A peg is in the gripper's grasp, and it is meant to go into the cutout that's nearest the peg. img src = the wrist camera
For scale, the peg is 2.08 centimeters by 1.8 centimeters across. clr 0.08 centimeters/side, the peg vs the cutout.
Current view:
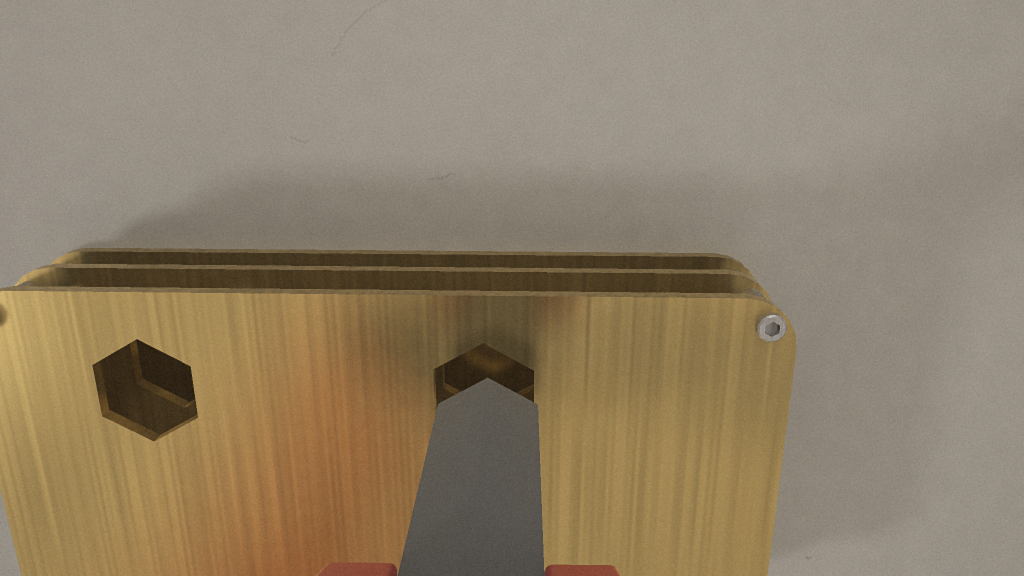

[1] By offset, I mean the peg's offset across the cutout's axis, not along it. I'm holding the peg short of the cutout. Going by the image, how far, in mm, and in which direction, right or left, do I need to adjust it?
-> 1.6 mm, left
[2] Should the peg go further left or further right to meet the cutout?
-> left
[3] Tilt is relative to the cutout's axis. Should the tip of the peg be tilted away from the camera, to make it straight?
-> No
